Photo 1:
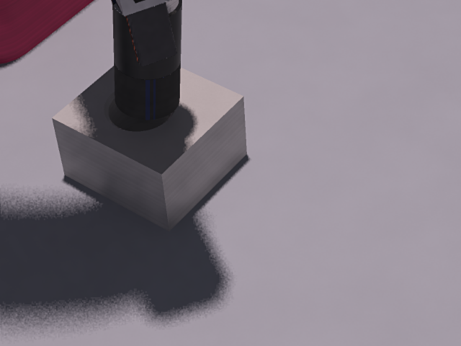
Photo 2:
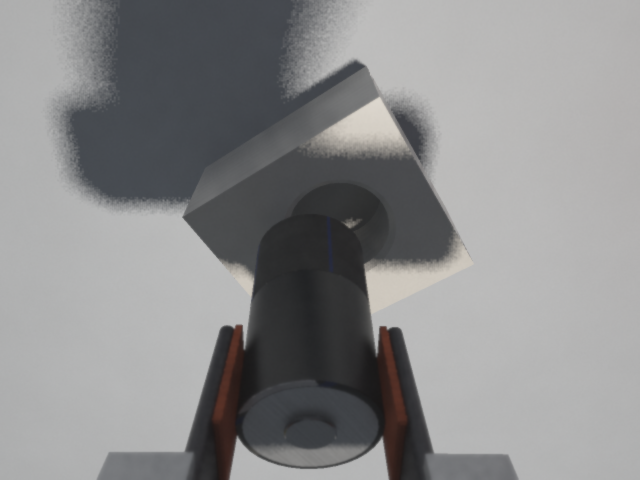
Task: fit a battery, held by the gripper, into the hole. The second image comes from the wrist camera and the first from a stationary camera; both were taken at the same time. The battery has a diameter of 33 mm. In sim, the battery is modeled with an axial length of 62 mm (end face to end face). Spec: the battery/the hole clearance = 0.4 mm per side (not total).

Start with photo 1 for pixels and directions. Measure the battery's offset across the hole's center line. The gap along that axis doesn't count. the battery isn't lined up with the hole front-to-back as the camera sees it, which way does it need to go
back, away from the camera

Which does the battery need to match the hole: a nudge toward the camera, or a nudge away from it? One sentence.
It needs a nudge away from the camera.

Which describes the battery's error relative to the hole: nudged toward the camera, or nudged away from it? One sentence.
It's nudged toward the camera.

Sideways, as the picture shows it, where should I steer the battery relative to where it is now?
Further left

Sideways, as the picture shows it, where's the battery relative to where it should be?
Too far right

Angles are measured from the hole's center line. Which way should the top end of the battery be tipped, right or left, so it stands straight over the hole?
It should be tipped left.

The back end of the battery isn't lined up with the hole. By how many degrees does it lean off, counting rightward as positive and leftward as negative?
+6°

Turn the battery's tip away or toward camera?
away

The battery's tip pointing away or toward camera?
toward
